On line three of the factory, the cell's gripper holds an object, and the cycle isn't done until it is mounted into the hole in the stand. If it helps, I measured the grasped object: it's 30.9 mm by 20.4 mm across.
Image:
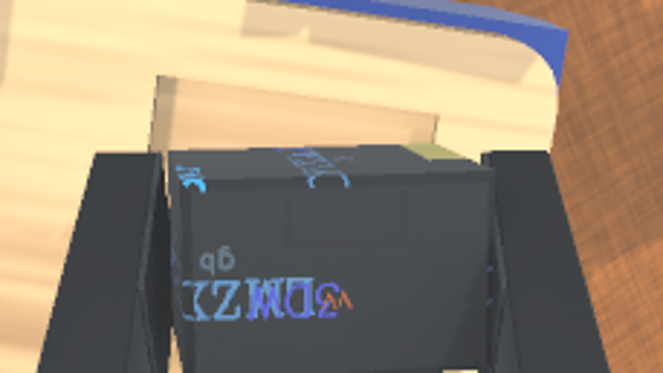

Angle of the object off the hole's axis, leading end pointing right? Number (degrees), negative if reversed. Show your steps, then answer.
Leading end at x=303, y=233
20 mm back along its center line: x=334, y=270
If it were straight, that would be at x=301, y=281
The difference has a component of 32.6 px right
At about 9.99 px/mm, that's 32.6 / 9.99 = 3.3 mm
Its back end leans asin(3.3 / 20) = 9° that way, so its leading end points left
Answer: -9

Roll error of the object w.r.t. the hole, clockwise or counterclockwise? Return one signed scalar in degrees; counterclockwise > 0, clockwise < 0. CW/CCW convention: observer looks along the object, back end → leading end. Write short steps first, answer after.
Across its leading end, its midline runs from x=177, y=237 to x=424, y=228
Matched to the hole, that would run from x=178, y=219 to x=423, y=245
So it's rolled about 8° counterclockwise
Answer: +8

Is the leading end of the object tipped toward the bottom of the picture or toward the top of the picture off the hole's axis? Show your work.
Leading end at x=303, y=233
20 mm back along its center line: x=334, y=270
If it were straight, that would be at x=301, y=281
The difference has a component of 10.1 px toward the top of the picture
At about 9.56 px/mm, that's 10.1 / 9.56 = 1.1 mm
Its back end leans asin(1.1 / 20) = 3° that way, so its leading end points toward the bottom of the picture
Answer: Down
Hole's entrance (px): x=284, y=194
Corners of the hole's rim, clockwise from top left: x=157, y=74, x=439, y=114, x=407, y=309, x=133, y=271
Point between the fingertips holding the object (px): x=322, y=220
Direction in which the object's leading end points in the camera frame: [-0.22, -0.08, 0.97]
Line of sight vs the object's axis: 14°

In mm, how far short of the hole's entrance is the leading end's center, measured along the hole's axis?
Can't tell exactly when looking along the axis: probably 9 to 27 mm. A look from the side would help.
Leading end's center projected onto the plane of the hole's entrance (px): x=304, y=190
